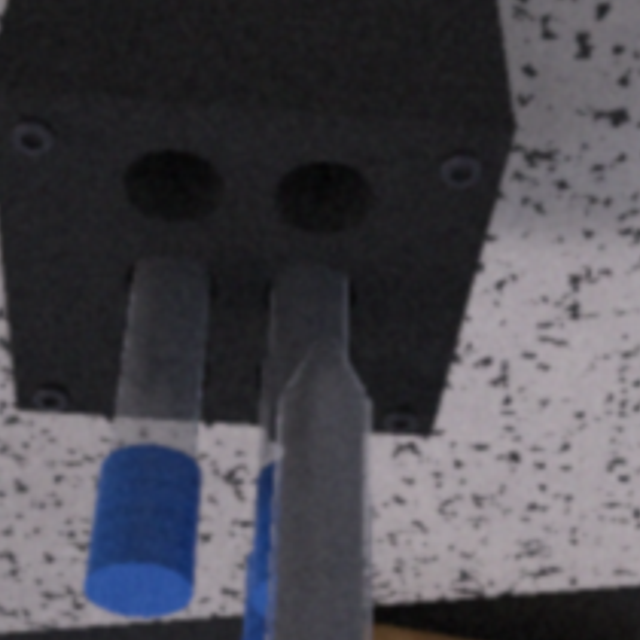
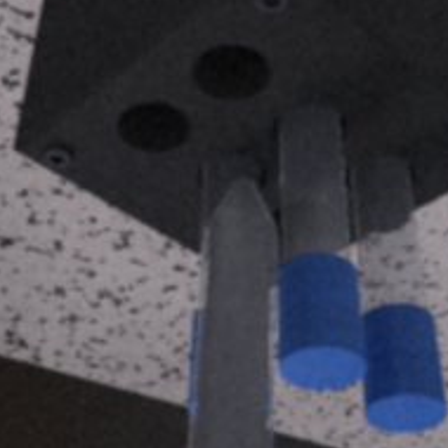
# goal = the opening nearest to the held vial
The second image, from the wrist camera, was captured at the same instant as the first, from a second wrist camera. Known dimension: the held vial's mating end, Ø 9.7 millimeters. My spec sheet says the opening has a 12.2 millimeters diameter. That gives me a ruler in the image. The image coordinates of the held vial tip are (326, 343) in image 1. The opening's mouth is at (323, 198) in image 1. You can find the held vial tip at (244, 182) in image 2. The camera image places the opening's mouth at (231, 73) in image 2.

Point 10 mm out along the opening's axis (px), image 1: (323, 260)
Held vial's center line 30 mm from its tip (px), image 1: (320, 583)
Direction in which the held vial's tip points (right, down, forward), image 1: [0.03, -0.70, 0.71]
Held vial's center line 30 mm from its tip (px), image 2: (234, 374)
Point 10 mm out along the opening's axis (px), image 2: (230, 121)
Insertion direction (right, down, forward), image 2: [0.02, -0.73, 0.68]
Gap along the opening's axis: 20 mm
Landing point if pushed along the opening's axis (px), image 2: (244, 78)
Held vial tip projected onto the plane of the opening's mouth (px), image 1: (326, 212)
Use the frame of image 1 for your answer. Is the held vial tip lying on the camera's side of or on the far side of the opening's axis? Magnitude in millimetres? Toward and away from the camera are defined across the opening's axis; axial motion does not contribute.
Far side, 2 mm
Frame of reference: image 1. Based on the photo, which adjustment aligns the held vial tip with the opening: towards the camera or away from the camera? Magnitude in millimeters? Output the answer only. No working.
Towards, 2 mm
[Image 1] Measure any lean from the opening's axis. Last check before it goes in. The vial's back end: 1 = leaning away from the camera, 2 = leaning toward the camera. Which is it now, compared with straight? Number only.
2
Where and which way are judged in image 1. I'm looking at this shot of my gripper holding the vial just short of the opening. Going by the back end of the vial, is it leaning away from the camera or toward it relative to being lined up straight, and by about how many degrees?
Toward the camera, 2°
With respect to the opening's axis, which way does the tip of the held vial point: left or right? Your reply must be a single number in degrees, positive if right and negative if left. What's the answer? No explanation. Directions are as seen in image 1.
1
